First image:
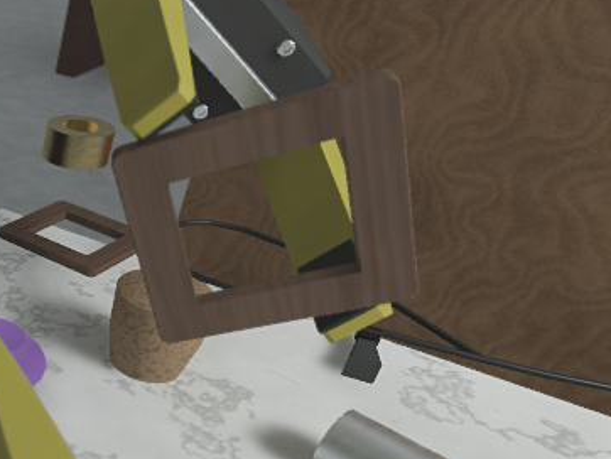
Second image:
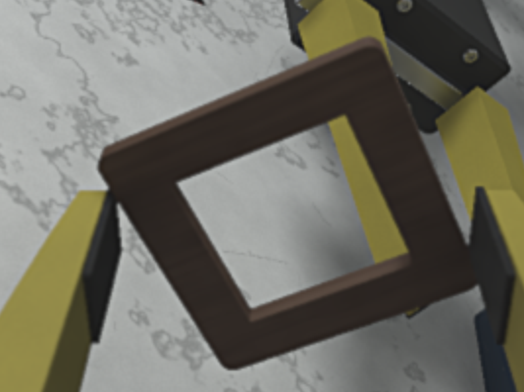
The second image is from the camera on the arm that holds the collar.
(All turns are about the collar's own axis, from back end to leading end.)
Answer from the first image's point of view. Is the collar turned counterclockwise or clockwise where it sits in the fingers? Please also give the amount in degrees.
clockwise, 25°
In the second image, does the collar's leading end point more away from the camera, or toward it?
away
